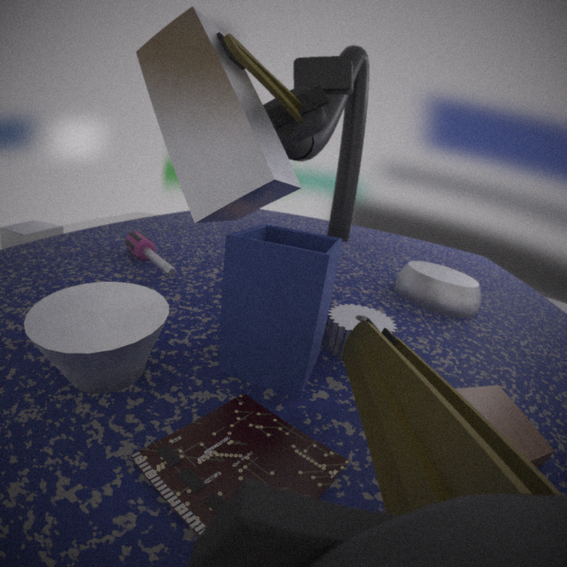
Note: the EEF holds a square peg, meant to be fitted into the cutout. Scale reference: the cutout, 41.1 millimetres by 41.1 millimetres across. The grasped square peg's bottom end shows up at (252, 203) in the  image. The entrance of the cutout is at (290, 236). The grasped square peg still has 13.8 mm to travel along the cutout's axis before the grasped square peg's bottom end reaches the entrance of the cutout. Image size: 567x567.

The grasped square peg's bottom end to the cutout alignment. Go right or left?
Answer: Right
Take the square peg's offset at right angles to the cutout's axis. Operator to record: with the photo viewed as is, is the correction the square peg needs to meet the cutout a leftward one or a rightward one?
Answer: Rightward
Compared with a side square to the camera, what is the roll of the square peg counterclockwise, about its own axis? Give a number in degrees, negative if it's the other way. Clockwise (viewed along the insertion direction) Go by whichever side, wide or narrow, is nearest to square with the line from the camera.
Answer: -22
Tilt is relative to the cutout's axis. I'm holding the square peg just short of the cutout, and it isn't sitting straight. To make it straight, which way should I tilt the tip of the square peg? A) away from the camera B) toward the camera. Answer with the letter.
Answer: A
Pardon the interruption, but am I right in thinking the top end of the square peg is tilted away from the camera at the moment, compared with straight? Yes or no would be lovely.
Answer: Yes
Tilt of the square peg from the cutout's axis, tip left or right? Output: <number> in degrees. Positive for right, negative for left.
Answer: 30
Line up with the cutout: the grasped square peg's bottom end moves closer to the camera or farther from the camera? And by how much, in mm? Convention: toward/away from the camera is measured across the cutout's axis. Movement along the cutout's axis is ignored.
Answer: Can't tell exactly from this view: somewhere between 7.0 mm closer and 4.0 mm farther. I'd look again from closer, or from another side.
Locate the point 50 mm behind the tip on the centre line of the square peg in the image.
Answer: (216, 118)
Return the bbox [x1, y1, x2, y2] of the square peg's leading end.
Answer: [194, 179, 301, 223]
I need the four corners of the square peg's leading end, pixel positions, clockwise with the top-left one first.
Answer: (194, 223), (274, 179), (301, 188), (236, 220)
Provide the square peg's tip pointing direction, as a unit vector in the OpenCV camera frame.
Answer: [0.39, 0.92, 0.09]
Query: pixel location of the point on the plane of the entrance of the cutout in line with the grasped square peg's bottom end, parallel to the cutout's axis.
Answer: (249, 231)
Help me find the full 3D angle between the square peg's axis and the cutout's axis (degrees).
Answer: 33 deg
